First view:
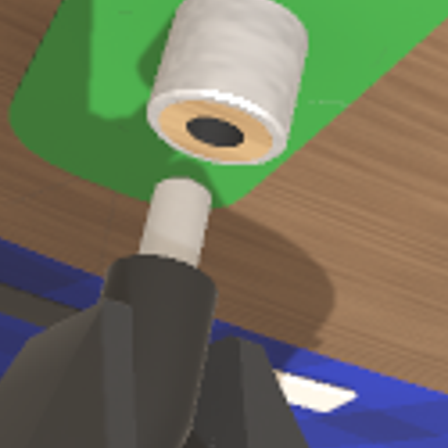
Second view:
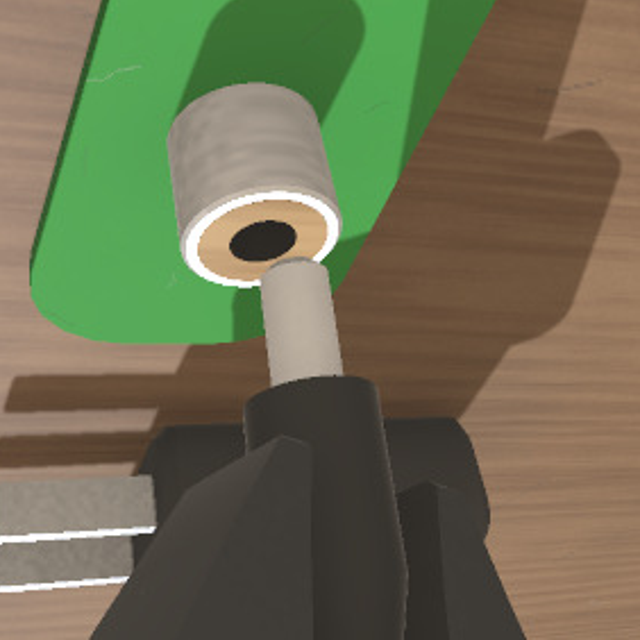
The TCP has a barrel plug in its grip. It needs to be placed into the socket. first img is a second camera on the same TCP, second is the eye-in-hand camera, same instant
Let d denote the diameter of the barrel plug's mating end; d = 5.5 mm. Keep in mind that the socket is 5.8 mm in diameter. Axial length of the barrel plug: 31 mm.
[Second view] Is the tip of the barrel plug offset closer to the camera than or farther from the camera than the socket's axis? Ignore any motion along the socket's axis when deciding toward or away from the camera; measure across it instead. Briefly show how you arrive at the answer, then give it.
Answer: The second view: tip at x=292, y=267, socket at x=263, y=241
The first view: tip at x=184, y=188, socket at x=215, y=132
Let g be the gap along the axis, d the offset away from the second view's camera, and s the offset to the right in the second view
s ≈ 1.9 mm
In the second view it looks 2.5 mm out along the axis: 0.81 g + 0.58 d - 0.01 s = 2.5
In the first view it looks 6.1 mm out along the axis: 0.88 g - 0.46 d + 0.07 s = 6.1
Solving: g = 5.2 mm, d = -3.0 mm
Answer: closer
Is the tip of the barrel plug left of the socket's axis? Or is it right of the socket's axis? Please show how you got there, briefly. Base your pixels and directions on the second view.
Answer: Tip at x=292, y=267, socket at x=263, y=241
Gap along the axis ≈ 5.2 mm
Pushed straight in, it lands at x=282, y=216
Its miss has a component of 23.2 px right
Scale that way ≈ 11.99 px/mm
Offset = 23.2 / 11.99 = 1.9 mm
Answer: right
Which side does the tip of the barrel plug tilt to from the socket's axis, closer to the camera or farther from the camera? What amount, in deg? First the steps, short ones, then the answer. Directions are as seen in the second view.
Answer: Tip at x=292, y=267
20 mm back along its center line: x=327, y=524
If it were straight, that would be at x=341, y=504
The difference has a component of 20.6 px farther from the camera
At about 6.07 px/mm, that's 20.6 / 6.07 = 3.4 mm
Its back end leans asin(3.4 / 20) = 10° that way, so its tip points closer to the camera
Answer: closer, 10 degrees
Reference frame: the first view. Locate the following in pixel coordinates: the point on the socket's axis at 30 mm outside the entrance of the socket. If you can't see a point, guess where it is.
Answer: x=135, y=431
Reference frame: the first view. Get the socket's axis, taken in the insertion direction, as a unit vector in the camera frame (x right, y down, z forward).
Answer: [0.23, -0.77, 0.60]
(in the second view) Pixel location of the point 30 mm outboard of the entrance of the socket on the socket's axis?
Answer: x=330, y=596
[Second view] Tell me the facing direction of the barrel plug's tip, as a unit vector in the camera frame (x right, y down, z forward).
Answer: [-0.17, -0.81, 0.56]
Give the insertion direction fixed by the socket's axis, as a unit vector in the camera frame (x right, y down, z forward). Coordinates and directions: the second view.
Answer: [-0.23, -0.69, 0.69]
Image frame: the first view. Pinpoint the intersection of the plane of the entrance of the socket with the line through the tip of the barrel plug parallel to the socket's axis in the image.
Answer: x=197, y=142
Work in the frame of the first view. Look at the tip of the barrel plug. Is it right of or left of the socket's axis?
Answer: left
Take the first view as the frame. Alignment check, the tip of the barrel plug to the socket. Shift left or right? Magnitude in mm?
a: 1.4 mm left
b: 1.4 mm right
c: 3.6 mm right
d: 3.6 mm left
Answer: b
